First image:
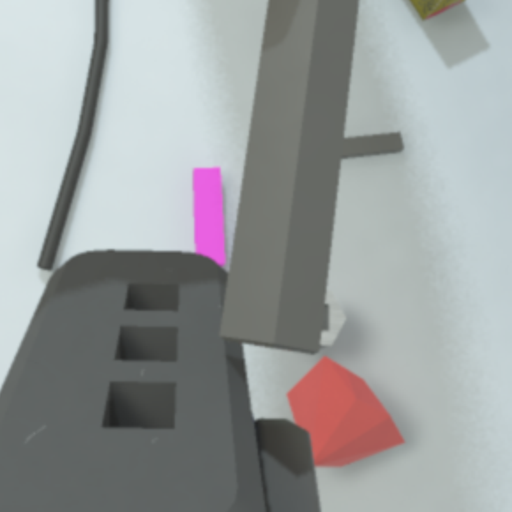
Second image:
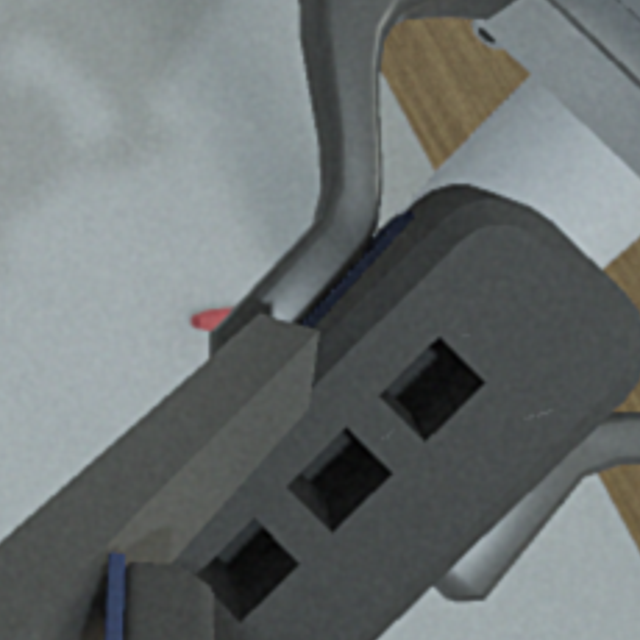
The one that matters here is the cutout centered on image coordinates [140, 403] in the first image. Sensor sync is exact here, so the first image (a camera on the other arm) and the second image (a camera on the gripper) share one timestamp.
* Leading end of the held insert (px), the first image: (268, 347)
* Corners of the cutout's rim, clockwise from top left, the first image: (110, 381), (176, 382), (174, 429), (101, 427)
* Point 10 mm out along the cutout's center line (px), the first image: (142, 292)
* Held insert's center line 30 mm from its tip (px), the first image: (306, 48)
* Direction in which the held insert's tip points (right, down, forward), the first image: [-0.16, 0.95, -0.27]
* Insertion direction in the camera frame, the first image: [-0.02, 0.99, 0.15]
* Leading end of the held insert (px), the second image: (285, 359)
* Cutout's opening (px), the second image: (432, 389)
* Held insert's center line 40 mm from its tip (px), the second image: (66, 577)
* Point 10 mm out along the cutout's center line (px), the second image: (448, 414)
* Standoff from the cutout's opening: 2 mm
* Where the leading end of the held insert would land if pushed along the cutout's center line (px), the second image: (285, 355)
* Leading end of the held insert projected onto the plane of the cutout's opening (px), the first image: (267, 367)

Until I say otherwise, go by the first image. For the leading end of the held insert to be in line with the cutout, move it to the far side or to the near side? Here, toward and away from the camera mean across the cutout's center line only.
Near side

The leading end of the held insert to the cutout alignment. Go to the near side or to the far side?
Near side

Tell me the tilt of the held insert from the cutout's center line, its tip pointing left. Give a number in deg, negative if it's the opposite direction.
7

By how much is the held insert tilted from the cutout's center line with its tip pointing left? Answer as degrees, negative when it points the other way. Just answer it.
7

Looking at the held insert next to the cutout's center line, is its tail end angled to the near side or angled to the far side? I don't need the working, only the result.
Far side

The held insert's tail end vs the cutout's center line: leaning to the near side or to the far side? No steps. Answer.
Far side

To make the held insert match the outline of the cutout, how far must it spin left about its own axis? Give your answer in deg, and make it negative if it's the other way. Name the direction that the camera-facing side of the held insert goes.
35

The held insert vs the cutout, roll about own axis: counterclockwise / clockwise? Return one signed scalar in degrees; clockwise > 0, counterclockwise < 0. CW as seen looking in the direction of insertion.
-35

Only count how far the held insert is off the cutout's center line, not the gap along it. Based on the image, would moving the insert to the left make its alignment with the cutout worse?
No

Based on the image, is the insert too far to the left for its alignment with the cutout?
No
